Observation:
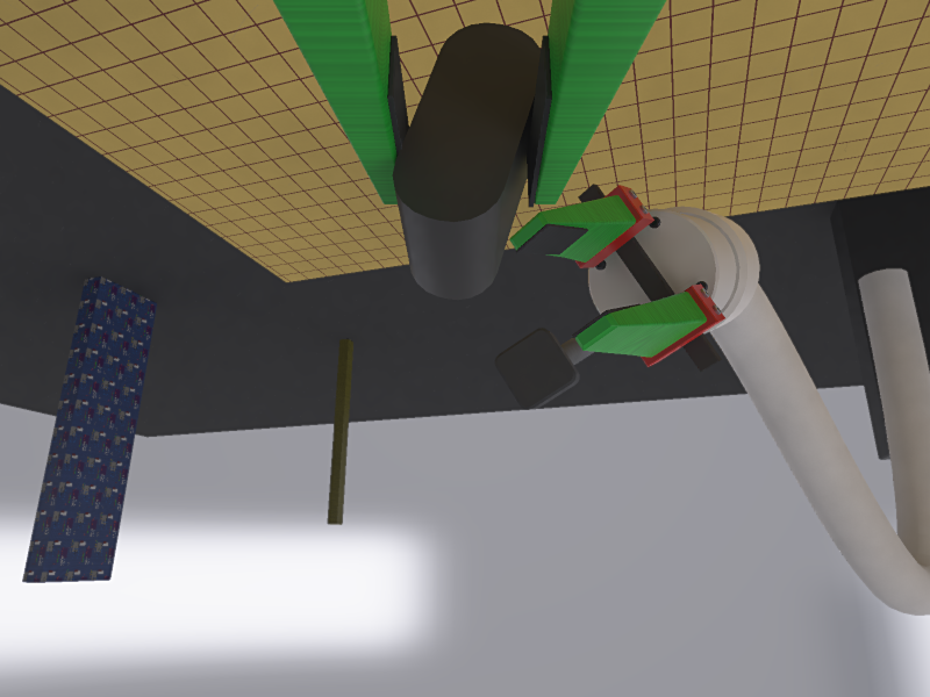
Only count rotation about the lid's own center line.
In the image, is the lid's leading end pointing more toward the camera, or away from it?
away

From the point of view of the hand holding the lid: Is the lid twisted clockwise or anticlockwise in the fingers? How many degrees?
17° clockwise
